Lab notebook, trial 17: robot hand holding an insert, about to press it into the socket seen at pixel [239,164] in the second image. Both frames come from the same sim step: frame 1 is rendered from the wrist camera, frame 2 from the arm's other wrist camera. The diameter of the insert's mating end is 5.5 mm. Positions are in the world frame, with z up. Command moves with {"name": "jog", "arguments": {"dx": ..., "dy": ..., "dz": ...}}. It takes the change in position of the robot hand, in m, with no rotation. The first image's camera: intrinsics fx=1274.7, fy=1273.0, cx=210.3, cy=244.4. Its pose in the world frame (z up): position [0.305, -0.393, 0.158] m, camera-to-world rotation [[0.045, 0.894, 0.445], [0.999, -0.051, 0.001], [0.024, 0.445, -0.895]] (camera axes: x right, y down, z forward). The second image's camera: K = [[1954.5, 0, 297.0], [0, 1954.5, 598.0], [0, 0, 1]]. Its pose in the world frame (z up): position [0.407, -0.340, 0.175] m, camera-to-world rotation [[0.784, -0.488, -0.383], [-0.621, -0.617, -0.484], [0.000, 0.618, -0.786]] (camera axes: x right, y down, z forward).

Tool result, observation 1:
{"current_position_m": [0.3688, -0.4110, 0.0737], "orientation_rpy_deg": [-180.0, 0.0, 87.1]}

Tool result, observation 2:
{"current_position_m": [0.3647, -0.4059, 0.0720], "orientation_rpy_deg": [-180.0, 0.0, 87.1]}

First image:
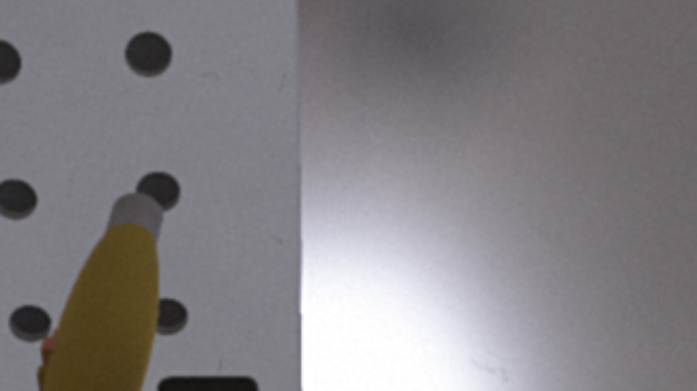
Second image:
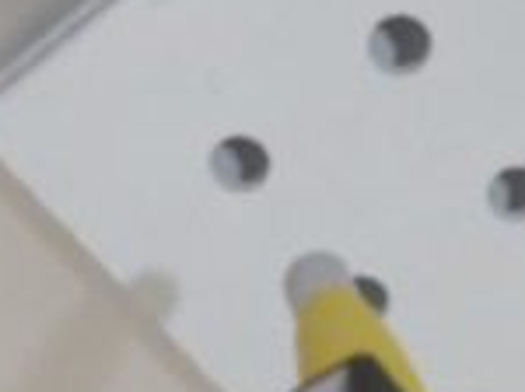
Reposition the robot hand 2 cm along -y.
{"name": "jog", "arguments": {"dx": 0.0000, "dy": -0.0200, "dz": 0.0000}}

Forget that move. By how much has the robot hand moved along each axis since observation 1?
[-0.0041, 0.0051, -0.0017]

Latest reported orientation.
[-180.0, 0.0, 87.1]
